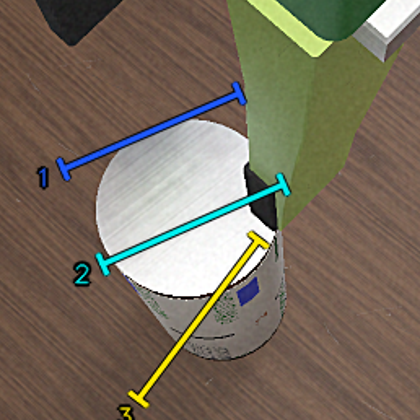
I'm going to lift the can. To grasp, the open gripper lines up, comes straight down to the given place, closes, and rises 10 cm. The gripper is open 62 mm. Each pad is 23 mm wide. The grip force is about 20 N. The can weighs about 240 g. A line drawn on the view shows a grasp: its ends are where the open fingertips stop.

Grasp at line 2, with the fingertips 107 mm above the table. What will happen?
It's held firmly, and lifts cleanly.
